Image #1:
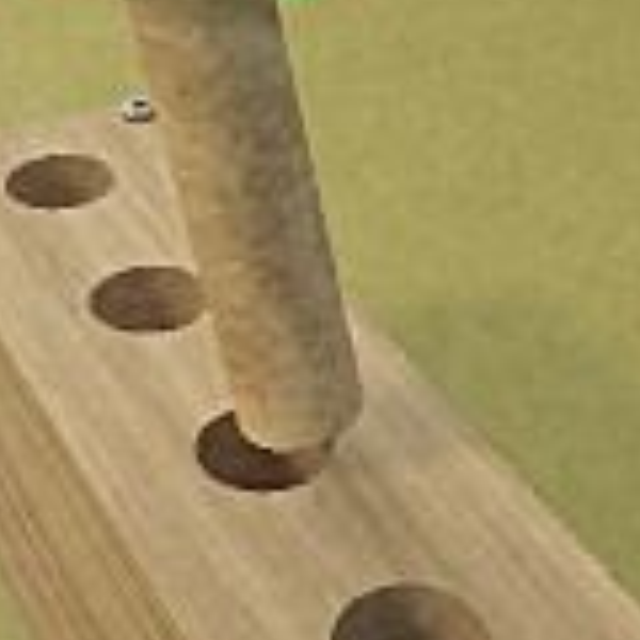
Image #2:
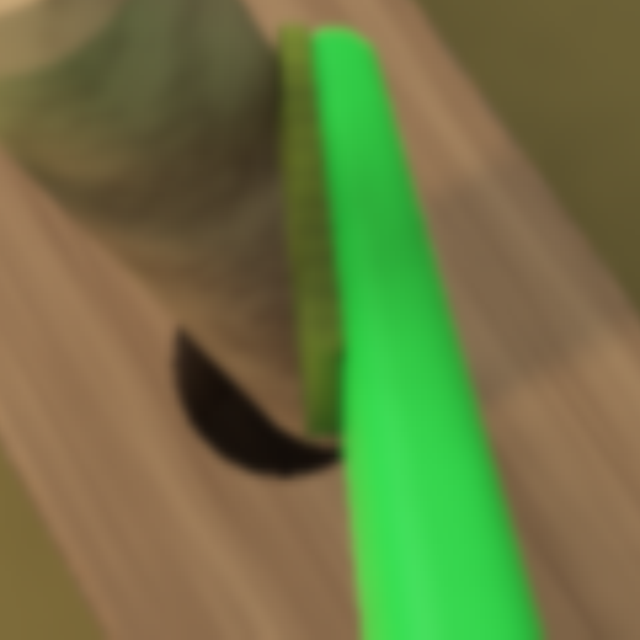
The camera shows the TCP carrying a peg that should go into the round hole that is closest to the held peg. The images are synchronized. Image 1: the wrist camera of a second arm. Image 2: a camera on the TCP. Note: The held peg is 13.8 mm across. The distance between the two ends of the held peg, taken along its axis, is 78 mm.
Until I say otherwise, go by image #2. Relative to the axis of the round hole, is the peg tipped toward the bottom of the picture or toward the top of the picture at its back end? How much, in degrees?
down, 1°
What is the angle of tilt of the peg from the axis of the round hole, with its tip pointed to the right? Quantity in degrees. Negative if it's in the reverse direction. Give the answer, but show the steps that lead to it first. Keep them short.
Tip at [346, 343]
50 mm back along its center line: [157, 111]
If it were straight, that would be at [341, 91]
The difference has a component of 184.9 px to the left
At about 19.27 px/mm, that's 184.9 / 19.27 = 9.6 mm
Its back end leans asin(9.6 / 50) = 11° that way, so its tip points to the right
Answer: 11
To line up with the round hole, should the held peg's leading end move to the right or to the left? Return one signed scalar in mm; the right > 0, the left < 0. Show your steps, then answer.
Tip at [346, 343], round hole at [281, 361]
Gap along the axis ≈ 3.3 mm
Pushed straight in, it lands at [346, 356]
Its miss has a component of 65.3 px to the right
Scale that way ≈ 14.58 px/mm
Offset = 65.3 / 14.58 = 4.5 mm
Answer: -4.5
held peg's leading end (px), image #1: [304, 423]
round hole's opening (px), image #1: [263, 447]
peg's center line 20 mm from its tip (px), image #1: [267, 269]
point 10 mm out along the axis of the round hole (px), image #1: [262, 372]
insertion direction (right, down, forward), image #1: [-0.01, 0.87, 0.50]
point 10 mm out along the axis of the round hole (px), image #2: [277, 322]
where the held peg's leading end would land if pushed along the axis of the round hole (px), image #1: [304, 447]
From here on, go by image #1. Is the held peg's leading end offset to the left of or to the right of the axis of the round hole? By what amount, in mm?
right, 4.5 mm
